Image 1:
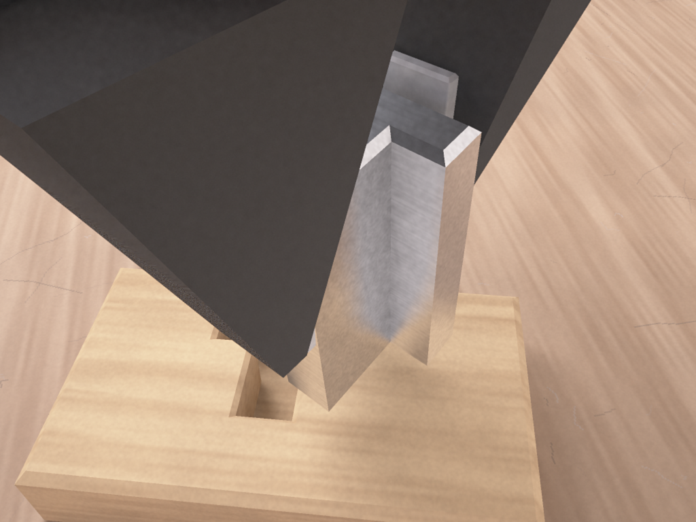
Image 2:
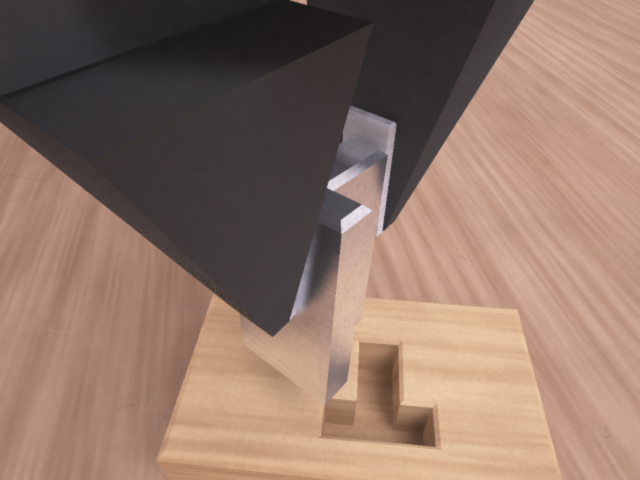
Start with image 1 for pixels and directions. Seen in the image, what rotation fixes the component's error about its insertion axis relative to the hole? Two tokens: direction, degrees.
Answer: anticlockwise 33.5

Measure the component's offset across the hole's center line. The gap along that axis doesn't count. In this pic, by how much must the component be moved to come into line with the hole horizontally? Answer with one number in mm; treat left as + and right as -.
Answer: +15 mm

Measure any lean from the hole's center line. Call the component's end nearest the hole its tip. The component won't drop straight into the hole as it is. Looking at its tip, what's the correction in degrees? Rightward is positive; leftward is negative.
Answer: -3.1°

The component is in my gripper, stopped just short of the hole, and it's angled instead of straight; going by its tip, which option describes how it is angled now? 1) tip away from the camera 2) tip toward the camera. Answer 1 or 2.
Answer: 1

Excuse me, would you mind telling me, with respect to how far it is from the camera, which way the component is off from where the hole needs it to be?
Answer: Too near the camera
